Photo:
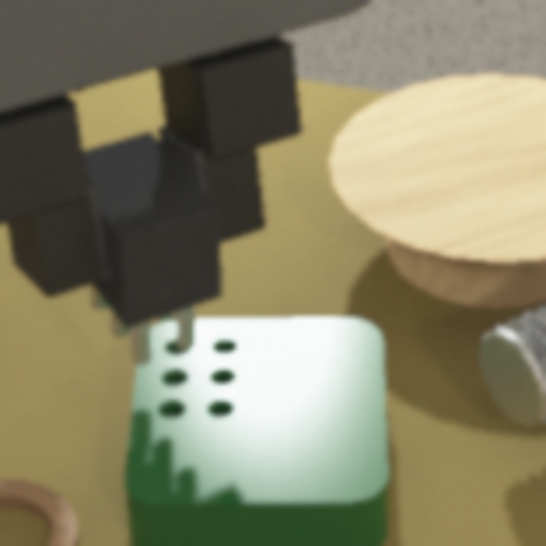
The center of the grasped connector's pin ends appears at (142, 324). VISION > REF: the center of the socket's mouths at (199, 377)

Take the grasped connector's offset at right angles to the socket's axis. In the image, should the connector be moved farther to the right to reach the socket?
Yes

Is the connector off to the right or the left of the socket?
It's off to the left.

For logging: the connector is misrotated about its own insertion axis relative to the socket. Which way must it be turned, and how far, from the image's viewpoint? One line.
clockwise 30 degrees

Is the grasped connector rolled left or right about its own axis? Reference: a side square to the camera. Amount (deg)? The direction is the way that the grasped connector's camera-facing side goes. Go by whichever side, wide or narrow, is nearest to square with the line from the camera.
24 degrees right

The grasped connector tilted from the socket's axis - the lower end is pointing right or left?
left

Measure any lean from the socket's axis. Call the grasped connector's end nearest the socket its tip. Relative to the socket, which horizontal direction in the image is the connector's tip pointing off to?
Left

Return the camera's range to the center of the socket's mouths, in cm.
51.5 cm

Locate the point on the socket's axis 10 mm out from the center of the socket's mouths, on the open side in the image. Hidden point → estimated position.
(196, 345)

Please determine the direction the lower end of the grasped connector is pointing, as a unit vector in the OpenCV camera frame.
[0.00, 0.84, 0.54]

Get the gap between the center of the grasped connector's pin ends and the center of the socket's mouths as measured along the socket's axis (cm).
1.81

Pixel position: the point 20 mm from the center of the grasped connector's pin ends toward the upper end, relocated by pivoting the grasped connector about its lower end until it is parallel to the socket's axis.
(137, 258)

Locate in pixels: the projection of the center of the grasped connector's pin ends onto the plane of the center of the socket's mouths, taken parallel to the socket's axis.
(147, 381)
